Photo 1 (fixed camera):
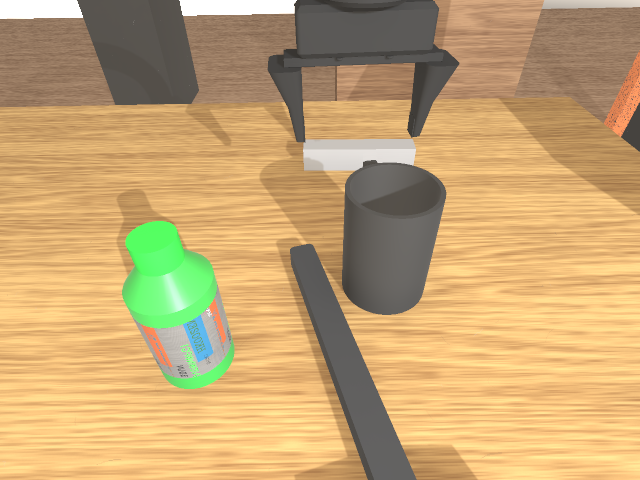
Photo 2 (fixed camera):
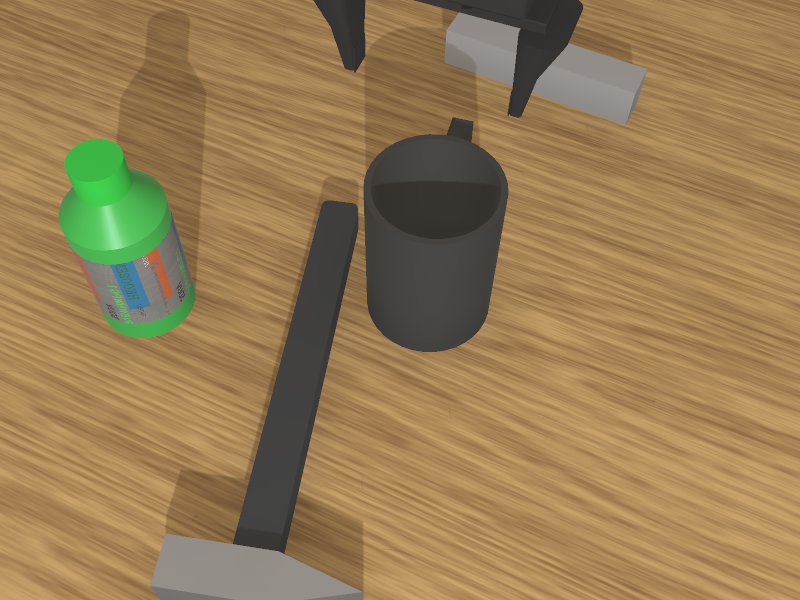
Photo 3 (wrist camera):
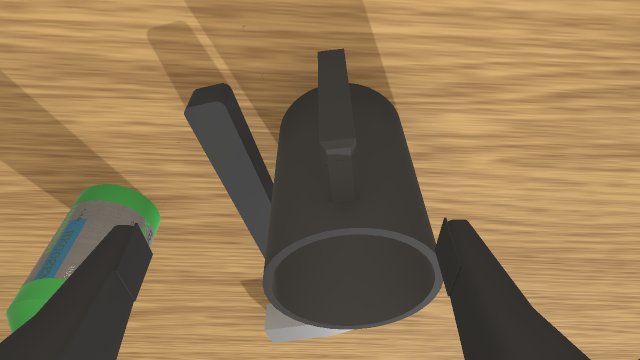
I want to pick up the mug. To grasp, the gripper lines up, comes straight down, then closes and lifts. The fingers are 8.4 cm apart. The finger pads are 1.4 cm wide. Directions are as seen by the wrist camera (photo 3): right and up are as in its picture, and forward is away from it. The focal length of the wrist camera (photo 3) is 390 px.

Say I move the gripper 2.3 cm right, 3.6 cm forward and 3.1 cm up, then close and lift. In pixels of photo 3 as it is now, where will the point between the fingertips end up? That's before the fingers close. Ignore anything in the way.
(360, 141)

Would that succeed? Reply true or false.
true

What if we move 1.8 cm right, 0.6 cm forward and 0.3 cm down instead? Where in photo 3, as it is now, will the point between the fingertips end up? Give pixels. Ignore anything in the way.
(355, 242)

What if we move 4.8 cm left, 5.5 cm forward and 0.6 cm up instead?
(190, 204)

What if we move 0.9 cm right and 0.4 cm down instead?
(324, 249)
